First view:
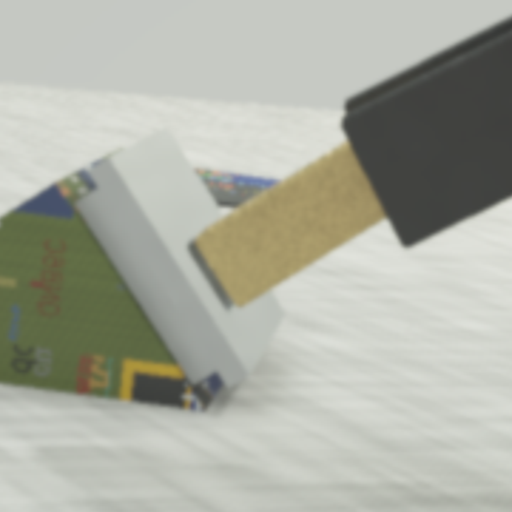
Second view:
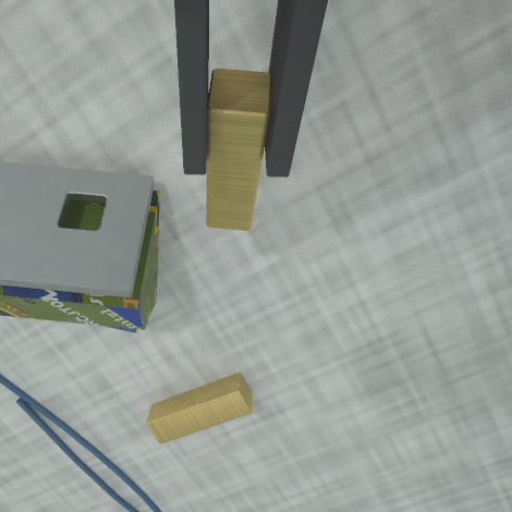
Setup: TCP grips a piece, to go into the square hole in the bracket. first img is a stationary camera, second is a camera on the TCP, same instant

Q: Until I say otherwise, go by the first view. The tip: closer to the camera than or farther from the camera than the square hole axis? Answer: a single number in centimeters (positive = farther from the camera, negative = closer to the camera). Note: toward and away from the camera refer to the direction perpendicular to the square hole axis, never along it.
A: -4.9
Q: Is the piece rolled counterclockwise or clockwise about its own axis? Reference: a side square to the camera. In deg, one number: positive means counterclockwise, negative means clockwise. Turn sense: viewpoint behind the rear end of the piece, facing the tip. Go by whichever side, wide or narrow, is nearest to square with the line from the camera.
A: 3
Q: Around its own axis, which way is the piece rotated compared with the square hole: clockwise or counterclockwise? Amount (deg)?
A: 0 degrees
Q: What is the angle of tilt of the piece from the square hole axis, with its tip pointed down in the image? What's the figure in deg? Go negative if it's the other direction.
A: 0
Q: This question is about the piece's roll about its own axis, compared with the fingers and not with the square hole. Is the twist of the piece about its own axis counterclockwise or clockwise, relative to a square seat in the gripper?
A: Clockwise
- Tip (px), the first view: (220, 268)
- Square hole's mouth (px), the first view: (212, 274)
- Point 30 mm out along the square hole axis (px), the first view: (351, 188)
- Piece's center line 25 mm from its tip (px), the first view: (354, 186)
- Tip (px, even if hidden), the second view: (230, 211)
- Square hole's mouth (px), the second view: (82, 210)
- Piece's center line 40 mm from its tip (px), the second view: (238, 107)
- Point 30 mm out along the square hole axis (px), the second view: (54, 146)
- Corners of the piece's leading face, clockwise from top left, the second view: (212, 193), (251, 197), (249, 230), (207, 226)
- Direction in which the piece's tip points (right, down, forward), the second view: [-0.02, 0.45, 0.89]
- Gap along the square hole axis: 1.1 cm
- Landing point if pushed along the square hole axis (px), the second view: (228, 231)
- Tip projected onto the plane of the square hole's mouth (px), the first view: (162, 305)
